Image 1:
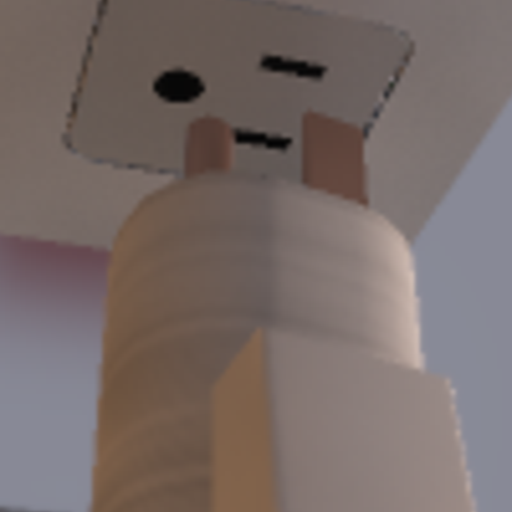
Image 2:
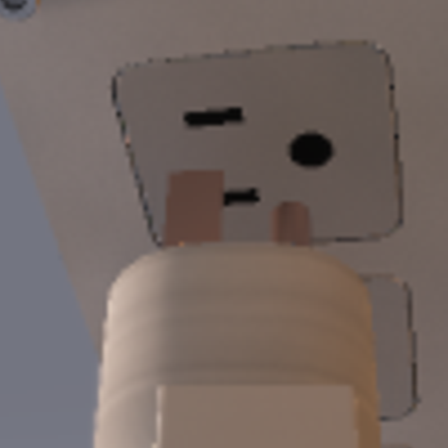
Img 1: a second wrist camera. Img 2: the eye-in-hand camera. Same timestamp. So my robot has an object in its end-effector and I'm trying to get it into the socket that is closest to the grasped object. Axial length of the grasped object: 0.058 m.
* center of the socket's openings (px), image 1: [231, 96]
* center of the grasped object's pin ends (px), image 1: [260, 145]
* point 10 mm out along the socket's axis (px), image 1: [230, 167]
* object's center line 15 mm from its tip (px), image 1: [261, 254]
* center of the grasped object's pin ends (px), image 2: [241, 212]
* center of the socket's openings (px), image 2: [263, 154]
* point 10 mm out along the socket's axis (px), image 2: [260, 206]
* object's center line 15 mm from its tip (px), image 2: [239, 307]
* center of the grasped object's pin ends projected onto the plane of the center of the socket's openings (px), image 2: [244, 170]
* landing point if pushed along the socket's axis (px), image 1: [260, 88]
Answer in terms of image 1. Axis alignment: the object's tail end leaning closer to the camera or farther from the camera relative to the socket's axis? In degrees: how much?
5 degrees closer
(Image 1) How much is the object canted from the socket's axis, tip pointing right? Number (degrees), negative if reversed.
0
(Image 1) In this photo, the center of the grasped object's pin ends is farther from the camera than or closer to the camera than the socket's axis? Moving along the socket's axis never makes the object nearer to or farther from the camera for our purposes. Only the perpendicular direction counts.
closer
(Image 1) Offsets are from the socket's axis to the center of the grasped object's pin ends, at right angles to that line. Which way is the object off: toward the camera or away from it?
Toward the camera, 1.4 mm.
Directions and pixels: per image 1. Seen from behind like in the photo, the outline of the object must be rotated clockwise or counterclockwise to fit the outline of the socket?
counterclockwise
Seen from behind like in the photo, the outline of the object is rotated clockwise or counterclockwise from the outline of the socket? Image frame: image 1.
clockwise
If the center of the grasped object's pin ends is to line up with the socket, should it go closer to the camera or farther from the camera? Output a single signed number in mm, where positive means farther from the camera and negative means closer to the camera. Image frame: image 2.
-2.7
